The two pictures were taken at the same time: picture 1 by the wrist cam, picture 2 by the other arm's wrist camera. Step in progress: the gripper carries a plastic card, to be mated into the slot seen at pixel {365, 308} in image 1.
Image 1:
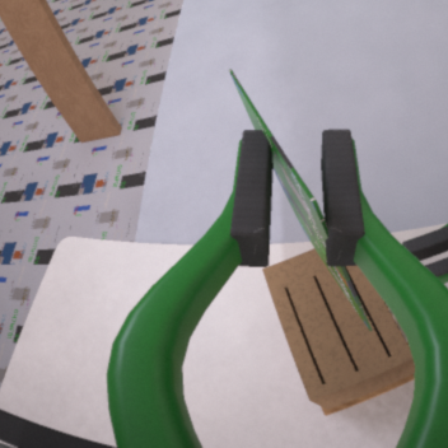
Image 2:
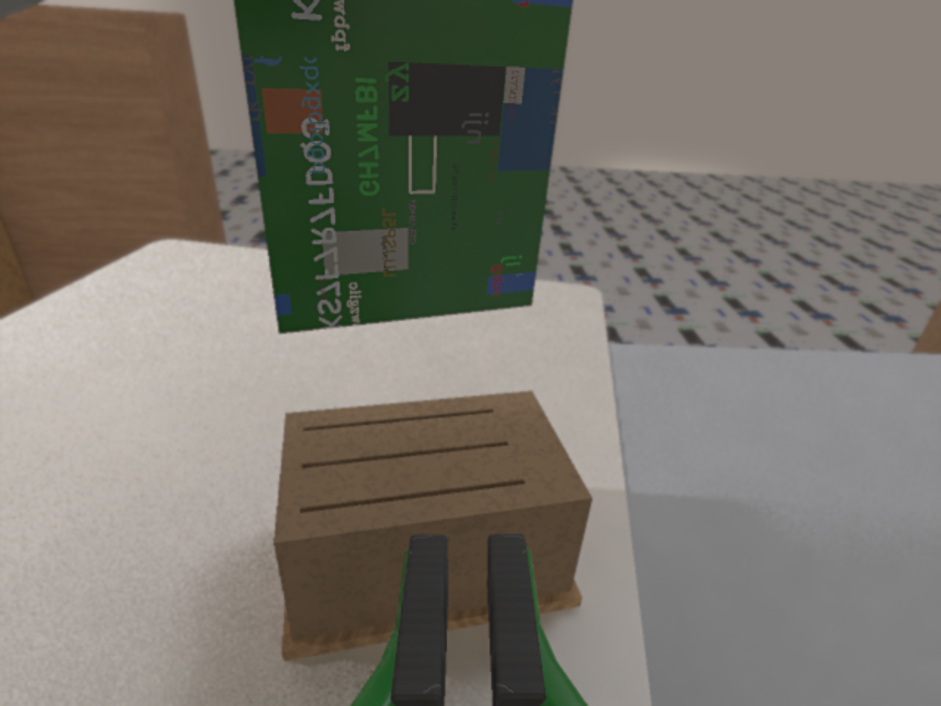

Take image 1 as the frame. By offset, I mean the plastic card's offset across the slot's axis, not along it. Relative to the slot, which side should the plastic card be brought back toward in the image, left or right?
Right

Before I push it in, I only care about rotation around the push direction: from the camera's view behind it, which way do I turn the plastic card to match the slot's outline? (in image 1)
Clockwise

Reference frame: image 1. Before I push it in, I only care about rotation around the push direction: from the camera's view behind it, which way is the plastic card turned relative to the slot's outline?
Counterclockwise

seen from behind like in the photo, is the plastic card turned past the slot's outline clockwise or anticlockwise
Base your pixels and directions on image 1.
anticlockwise

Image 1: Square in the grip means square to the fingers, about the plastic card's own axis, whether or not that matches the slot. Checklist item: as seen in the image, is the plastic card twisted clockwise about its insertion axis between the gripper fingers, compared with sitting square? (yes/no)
No

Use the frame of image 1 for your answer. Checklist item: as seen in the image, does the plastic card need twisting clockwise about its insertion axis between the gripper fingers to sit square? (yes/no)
Yes
